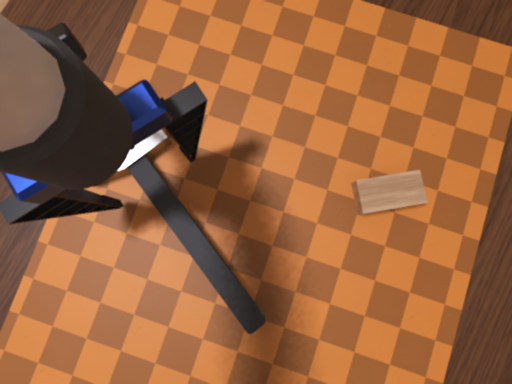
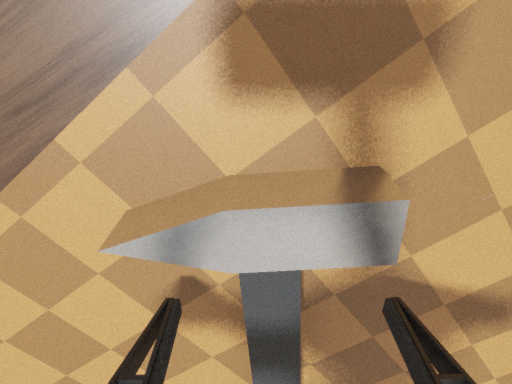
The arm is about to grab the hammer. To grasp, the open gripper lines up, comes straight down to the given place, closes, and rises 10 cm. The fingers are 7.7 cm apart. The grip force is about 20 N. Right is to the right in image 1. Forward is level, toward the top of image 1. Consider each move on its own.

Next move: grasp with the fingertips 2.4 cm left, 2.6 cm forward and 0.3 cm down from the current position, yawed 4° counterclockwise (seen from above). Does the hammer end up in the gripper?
No.

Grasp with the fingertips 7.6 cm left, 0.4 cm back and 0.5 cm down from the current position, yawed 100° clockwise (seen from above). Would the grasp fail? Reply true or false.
true

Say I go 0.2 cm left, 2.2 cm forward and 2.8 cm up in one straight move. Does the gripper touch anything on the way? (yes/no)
no

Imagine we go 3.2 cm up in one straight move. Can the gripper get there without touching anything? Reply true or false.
true

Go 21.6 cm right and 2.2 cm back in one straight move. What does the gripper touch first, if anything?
The hammer

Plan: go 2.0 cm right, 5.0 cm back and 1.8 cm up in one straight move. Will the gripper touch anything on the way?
No

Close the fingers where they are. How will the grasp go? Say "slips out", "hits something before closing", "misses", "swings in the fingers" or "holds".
holds

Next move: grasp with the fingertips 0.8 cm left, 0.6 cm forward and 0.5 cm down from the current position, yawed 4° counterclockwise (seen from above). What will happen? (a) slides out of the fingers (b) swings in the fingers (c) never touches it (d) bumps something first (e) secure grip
e

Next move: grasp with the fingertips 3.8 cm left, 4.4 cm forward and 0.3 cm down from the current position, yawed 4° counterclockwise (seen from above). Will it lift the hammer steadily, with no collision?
No.

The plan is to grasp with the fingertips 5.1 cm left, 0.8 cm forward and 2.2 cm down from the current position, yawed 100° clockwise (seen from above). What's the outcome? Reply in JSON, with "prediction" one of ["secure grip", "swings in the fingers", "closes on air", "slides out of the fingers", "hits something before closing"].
{"prediction": "hits something before closing"}
